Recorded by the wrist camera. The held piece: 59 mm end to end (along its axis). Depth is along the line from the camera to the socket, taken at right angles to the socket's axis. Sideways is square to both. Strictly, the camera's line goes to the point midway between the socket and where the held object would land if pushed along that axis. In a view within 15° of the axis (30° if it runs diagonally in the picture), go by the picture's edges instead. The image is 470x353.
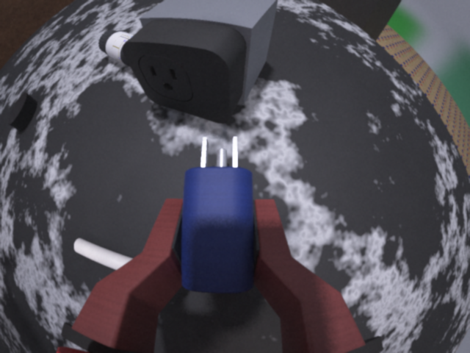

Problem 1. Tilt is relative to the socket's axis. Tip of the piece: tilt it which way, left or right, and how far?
19° to the right
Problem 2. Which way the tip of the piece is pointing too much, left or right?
It points too much to the left.
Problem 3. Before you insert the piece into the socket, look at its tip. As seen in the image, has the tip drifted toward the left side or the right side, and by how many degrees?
The left side, 19 degrees
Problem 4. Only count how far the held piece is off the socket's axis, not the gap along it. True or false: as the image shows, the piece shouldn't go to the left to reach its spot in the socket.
False
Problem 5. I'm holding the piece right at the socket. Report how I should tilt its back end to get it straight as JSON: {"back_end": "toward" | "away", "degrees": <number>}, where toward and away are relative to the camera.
{"back_end": "away", "degrees": 11}
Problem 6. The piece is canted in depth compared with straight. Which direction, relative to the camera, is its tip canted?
Away from the camera
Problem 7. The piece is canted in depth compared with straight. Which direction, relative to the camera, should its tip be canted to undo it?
Toward the camera
